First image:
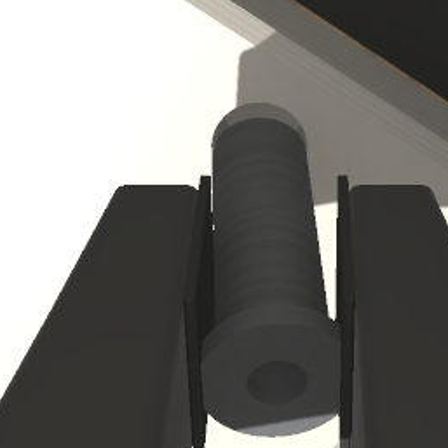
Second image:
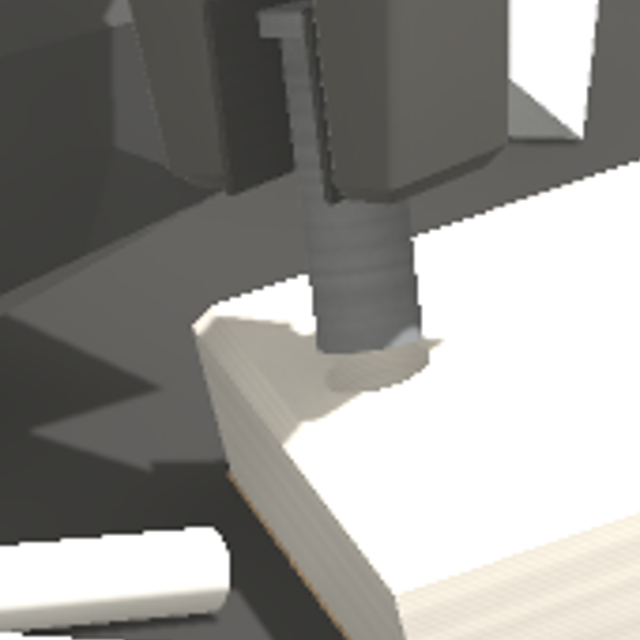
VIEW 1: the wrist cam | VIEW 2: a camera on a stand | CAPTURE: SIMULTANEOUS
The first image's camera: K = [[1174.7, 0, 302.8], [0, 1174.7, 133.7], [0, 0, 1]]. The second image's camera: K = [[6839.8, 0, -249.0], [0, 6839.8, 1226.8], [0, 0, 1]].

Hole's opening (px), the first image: (259, 148)
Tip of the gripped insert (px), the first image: (259, 156)
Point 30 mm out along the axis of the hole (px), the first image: (245, 293)
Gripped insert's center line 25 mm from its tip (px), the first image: (274, 346)
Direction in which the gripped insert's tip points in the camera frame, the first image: [-0.08, -0.57, 0.81]
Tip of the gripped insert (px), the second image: (370, 343)
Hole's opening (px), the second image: (377, 368)
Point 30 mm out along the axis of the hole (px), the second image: (294, 42)
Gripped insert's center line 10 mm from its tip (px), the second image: (356, 225)
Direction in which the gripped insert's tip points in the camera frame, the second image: [0.14, 0.96, 0.26]
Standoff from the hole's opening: 2.4 mm
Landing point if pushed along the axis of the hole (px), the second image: (377, 368)
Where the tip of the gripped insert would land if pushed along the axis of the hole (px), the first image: (259, 147)

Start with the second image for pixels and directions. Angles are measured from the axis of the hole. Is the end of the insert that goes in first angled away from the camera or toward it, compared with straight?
toward

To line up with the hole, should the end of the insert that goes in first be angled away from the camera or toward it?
away

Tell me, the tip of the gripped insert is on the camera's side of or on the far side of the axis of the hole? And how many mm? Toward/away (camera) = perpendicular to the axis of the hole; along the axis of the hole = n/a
0.0 mm

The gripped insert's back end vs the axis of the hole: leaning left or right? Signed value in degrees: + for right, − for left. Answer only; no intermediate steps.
8
